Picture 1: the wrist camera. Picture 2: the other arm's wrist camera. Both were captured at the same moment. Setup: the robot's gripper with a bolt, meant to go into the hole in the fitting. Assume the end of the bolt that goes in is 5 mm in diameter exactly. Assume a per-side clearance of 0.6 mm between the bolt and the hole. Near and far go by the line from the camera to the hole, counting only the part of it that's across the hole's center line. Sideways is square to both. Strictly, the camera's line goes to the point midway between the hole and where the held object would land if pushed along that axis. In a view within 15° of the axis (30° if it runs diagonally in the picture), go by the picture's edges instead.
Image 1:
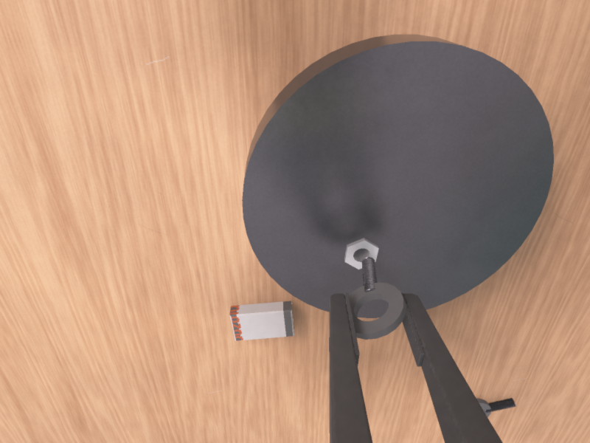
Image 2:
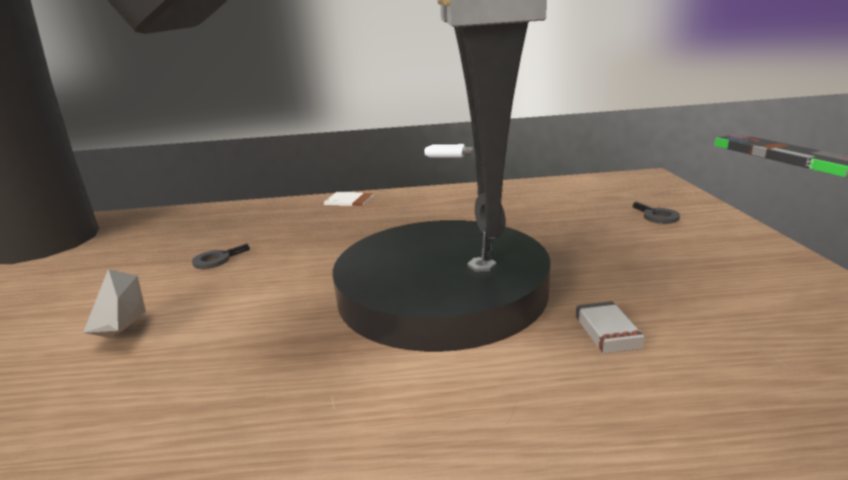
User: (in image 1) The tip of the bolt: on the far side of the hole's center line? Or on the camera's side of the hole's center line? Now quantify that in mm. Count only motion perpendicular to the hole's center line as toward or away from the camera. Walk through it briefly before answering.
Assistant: Image 1: tip at (368, 261), hole at (361, 255)
Image 2: tip at (486, 259), hole at (481, 262)
Let g be the gap along the axis, d the offset away from image 1's camera, and s the offset to the right in image 1
s ≈ 1.6 mm
In image 1 it looks 3.0 mm out along the axis: 0.62 g + 0.78 d - 0.01 s = 3.0
In image 2 it looks 1.8 mm out along the axis: 0.9 g + 0.21 d + 0.39 s = 1.8
Solving: g = 0.5 mm, d = 3.5 mm
Final answer: Far side, 3.5 mm
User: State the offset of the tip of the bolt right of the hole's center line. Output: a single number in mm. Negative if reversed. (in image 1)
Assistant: 1.6
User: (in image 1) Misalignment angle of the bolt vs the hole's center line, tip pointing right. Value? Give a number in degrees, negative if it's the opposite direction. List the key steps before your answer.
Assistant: Tip at (368, 261)
30 mm back along its center line: (374, 325)
If it were straight, that would be at (389, 322)
The difference has a component of 15.7 px left
At about 3.31 px/mm, that's 15.7 / 3.31 = 4.7 mm
Its tail end leans asin(4.7 / 30) = 9° that way, so its tip points right
Final answer: 9
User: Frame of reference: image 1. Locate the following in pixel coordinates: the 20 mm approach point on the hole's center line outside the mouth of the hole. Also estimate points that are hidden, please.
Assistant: (373, 292)
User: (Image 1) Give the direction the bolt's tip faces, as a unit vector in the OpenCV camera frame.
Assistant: [0.11, -0.56, 0.82]
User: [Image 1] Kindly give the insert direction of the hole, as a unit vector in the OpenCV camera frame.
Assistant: [-0.04, -0.52, 0.86]
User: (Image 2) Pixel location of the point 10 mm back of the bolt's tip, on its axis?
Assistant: (487, 241)
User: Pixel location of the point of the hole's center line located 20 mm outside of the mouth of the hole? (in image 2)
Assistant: (480, 223)
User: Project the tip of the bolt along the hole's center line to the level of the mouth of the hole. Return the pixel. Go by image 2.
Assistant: (486, 259)
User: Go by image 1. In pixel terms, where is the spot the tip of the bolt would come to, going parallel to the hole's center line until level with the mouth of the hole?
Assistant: (368, 260)
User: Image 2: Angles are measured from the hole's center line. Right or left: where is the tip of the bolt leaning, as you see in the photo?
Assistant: left
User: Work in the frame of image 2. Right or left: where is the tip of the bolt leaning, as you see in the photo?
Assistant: left
